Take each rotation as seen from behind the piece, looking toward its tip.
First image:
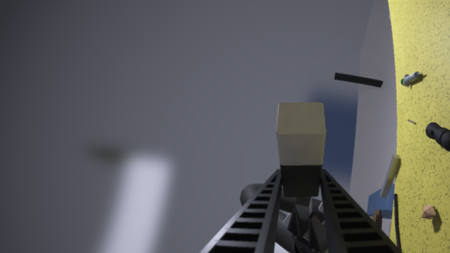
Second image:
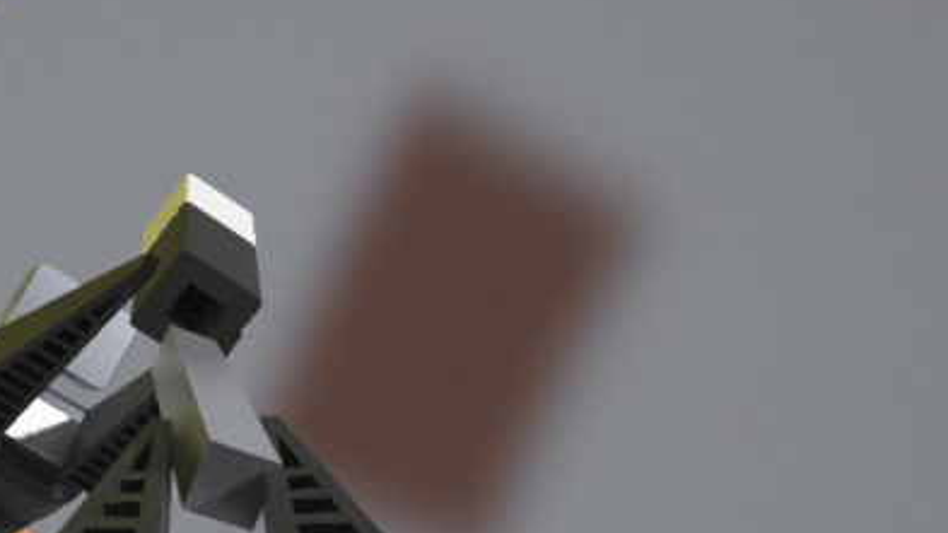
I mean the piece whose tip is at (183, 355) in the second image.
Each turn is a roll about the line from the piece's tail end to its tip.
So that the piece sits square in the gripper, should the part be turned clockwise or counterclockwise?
Counterclockwise
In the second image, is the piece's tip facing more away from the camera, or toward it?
Away
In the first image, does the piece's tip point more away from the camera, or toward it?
Toward
